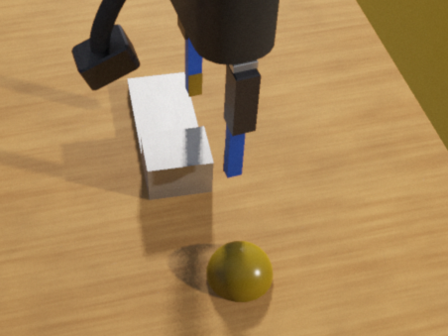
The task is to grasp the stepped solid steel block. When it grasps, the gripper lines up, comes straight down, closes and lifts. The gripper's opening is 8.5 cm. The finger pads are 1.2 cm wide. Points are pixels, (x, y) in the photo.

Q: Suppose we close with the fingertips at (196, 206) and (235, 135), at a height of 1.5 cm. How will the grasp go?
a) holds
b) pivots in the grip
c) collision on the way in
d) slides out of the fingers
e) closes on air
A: d
